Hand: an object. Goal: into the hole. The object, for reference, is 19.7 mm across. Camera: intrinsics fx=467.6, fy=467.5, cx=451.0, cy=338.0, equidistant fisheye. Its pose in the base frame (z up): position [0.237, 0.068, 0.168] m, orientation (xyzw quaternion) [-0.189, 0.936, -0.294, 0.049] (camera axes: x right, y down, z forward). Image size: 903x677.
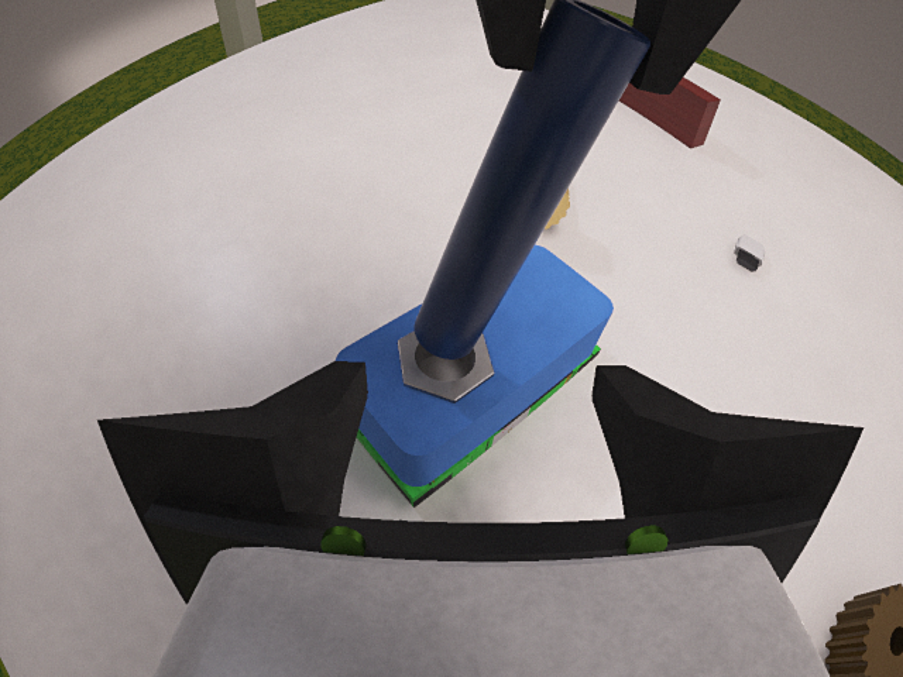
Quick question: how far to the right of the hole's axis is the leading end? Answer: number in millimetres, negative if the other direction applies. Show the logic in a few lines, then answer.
Leading end at [445, 332], hole at [445, 355]
Gap along the axis ≈ 11.4 mm
Pushed straight in, it lands at [442, 354]
Its miss has a component of 2.8 px left
Scale that way ≈ 3.07 px/mm
Offset = 2.8 / 3.07 = 0.9 mm
Answer: -0.9
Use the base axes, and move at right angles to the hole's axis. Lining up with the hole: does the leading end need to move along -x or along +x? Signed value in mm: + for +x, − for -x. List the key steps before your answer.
Move right ≈ 0.9 mm, along [-0.95, -0.30, -0.06]
Move to the far side ≈ -0.5 mm, along [0.30, -0.95, -0.06]
x: 0.9 × -0.95 + -0.5 × 0.3 = -1.0 mm
Answer: -1.0
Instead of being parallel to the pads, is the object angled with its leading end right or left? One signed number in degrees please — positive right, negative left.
-13
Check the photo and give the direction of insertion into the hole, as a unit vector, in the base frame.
[0.04, 0.07, -1.00]
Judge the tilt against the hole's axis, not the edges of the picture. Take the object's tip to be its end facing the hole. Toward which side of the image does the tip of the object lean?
Left
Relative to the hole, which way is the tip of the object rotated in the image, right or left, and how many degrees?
Left, 13 degrees
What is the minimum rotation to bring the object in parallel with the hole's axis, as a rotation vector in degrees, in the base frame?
[-5, 12, 1]
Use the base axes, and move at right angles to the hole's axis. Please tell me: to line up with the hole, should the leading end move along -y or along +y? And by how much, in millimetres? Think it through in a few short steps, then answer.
Move right ≈ 0.9 mm, along [-0.95, -0.30, -0.06]
Move to the far side ≈ -0.5 mm, along [0.30, -0.95, -0.06]
y: 0.9 × -0.3 + -0.5 × -0.95 = 0.2 mm
Answer: 0.2 mm +y
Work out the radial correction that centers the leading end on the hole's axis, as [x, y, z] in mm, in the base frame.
[-1.0, 0.2, 0.0]
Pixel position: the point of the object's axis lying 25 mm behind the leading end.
[472, 277]
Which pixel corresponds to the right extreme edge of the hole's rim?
[475, 359]
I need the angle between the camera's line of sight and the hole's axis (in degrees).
36
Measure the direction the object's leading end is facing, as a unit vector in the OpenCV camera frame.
[-0.31, 0.58, 0.76]
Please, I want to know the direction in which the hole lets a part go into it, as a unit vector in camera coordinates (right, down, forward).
[-0.08, 0.61, 0.79]
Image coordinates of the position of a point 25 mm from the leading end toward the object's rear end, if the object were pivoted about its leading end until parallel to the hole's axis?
[451, 274]
